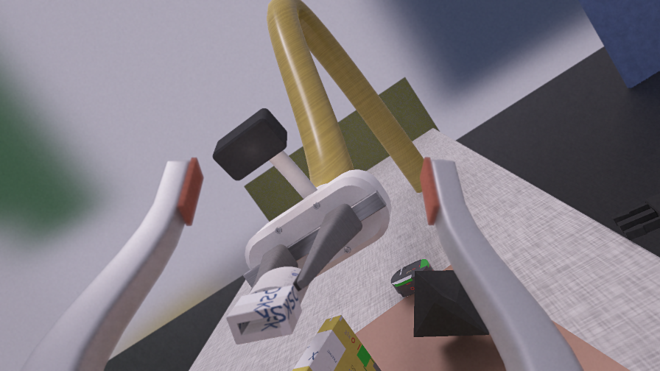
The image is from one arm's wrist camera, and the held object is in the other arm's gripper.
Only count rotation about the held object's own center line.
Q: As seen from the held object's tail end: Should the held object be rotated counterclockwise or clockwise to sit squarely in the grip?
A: clockwise

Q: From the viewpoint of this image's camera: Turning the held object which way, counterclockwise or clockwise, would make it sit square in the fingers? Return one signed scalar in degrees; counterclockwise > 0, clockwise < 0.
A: 18

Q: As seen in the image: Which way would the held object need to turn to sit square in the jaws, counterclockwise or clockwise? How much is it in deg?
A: counterclockwise, 18°

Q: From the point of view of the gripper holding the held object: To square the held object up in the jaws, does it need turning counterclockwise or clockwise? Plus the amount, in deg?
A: clockwise, 18°

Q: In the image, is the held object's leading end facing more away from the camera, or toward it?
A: toward
